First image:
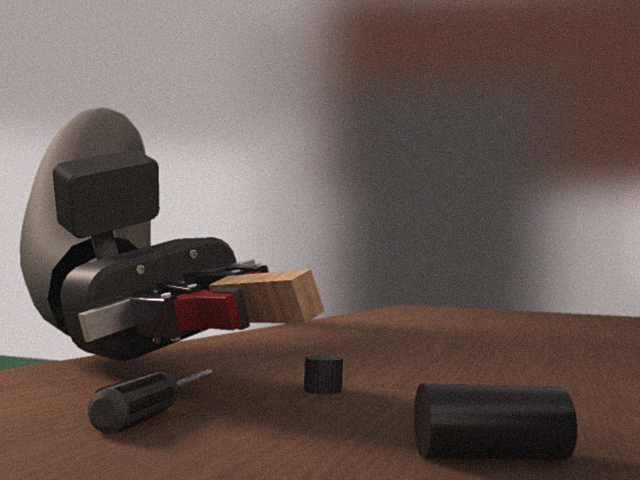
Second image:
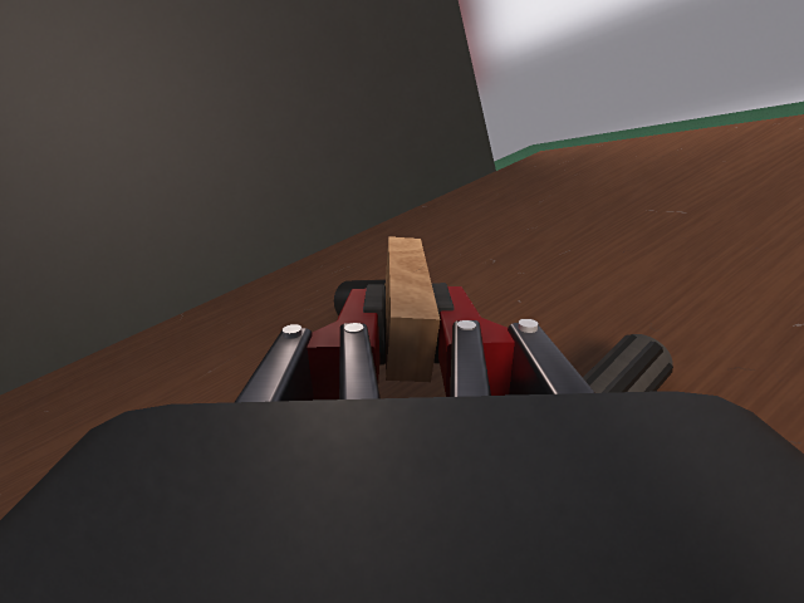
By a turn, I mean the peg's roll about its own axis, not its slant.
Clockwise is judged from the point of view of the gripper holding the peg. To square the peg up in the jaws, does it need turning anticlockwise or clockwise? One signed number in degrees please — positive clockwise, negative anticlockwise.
-6
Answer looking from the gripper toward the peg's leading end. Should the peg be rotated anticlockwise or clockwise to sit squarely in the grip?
anticlockwise
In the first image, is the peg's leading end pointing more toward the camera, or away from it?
toward
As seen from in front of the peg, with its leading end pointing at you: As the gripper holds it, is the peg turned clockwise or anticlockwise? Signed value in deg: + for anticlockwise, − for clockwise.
6
